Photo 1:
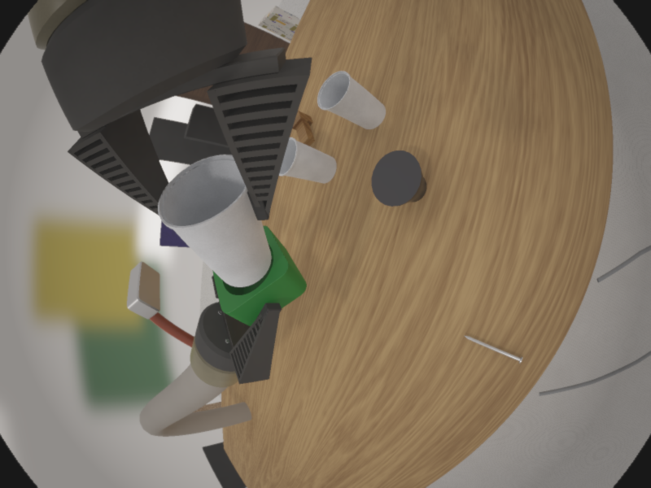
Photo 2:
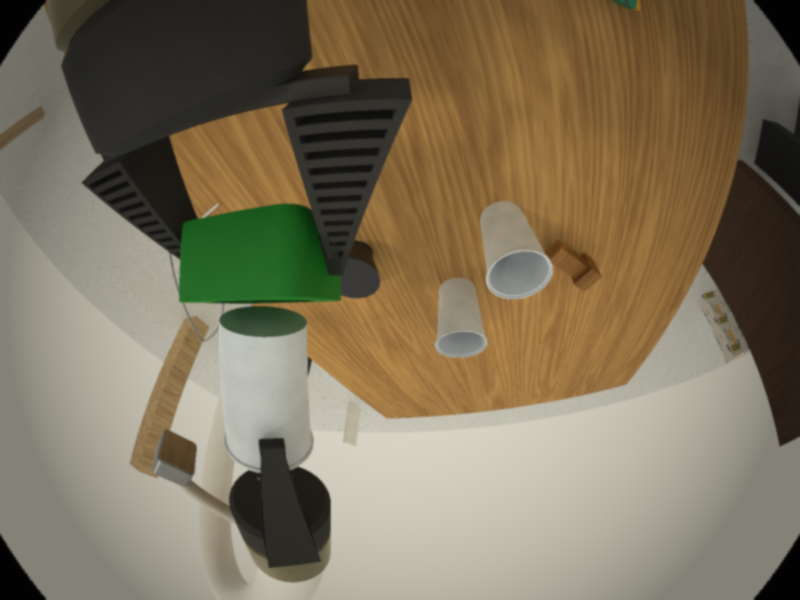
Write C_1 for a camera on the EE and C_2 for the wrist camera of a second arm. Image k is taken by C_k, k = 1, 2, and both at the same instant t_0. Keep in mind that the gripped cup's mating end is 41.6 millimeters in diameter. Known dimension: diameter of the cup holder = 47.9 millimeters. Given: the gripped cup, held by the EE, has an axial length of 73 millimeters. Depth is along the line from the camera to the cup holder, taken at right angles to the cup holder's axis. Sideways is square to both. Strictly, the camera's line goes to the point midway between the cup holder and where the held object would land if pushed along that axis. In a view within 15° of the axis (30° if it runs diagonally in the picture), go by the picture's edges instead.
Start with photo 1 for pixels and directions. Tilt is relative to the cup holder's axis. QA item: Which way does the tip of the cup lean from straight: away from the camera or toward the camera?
The tip leans 16° away from the camera.

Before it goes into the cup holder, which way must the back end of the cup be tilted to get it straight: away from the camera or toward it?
The back end must be tilted 16° away from the camera.

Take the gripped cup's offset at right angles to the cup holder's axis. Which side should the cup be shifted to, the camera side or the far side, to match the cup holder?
The far side, 3 mm.

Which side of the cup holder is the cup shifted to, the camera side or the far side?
The camera side, 3 mm.

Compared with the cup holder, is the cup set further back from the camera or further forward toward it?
Further forward

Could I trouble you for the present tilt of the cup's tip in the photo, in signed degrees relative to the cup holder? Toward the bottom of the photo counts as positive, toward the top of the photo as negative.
+9°

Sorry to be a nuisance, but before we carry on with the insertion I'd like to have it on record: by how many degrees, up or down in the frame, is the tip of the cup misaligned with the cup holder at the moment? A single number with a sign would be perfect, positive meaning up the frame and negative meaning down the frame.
-9°

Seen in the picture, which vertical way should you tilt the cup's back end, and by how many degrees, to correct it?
Down, 9°

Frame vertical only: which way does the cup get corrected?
Toward the bottom

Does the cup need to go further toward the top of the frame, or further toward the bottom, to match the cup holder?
Further toward the bottom

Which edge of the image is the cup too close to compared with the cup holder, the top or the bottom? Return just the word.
top
